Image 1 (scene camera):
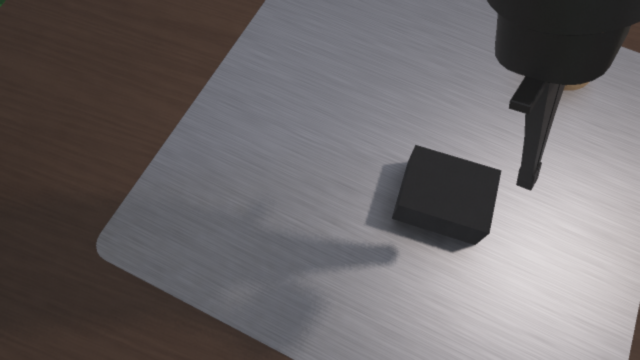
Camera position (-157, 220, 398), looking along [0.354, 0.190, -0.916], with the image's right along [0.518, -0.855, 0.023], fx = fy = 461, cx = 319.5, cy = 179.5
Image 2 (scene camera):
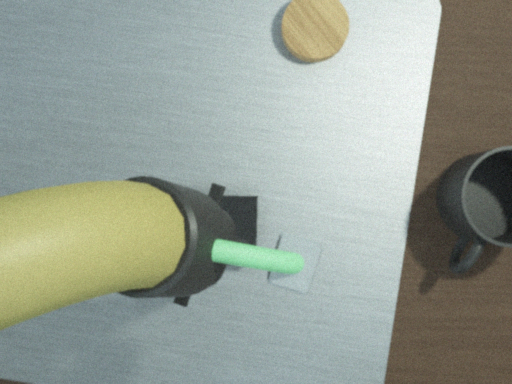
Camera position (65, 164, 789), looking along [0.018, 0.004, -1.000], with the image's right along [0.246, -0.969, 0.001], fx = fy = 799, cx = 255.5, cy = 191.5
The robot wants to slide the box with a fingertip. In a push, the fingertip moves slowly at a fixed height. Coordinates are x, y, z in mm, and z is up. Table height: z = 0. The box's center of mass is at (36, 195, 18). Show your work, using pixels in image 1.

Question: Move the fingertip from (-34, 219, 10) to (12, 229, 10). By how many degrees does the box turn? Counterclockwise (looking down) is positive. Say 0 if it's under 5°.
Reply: Center of mass: (445, 195)
Path: (384, 248) to (397, 200)
Looking along the push, its line passes 38 mm left of the center of mass.
Pushing on the left turns it clockwise.
Answer: -18
